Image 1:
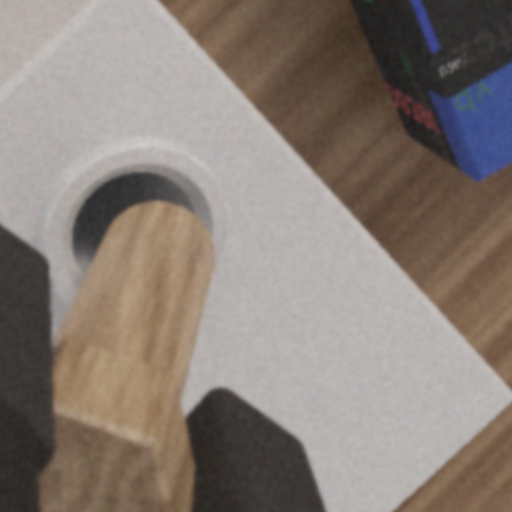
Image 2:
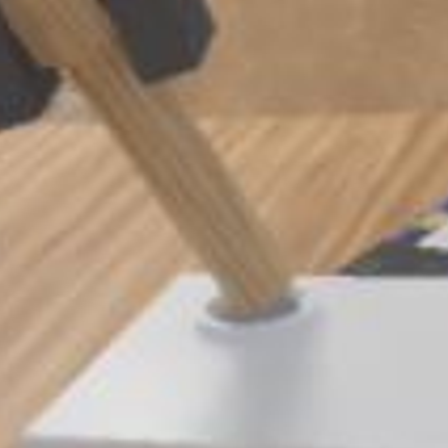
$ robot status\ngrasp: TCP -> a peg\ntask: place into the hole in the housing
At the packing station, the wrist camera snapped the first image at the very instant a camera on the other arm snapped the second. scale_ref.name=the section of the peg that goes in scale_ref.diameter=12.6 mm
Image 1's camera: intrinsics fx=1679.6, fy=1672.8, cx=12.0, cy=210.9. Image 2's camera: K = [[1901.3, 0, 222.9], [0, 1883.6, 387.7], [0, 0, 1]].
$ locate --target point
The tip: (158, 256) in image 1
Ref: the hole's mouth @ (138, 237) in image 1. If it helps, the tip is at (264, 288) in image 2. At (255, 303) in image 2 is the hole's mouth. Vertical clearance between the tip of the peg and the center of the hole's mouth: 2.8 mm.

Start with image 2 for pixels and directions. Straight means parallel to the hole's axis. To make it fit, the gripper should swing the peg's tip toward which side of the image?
Left
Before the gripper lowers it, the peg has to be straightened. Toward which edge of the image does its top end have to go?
Right
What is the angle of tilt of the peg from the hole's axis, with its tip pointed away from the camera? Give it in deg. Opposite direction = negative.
5
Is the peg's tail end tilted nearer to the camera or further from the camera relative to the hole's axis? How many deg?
5° nearer
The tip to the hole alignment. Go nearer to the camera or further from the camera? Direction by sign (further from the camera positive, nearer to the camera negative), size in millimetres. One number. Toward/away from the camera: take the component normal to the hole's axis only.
0.5
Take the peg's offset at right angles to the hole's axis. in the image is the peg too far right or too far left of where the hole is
too far right
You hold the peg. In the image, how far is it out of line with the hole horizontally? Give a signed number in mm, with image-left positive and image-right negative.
-1.9 mm
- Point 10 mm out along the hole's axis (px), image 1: (167, 271)
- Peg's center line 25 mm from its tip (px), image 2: (184, 174)
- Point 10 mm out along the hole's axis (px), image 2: (248, 249)
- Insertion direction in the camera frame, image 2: [0.13, 0.90, 0.41]
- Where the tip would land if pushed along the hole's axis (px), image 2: (266, 303)
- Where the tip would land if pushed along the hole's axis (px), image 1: (150, 247)
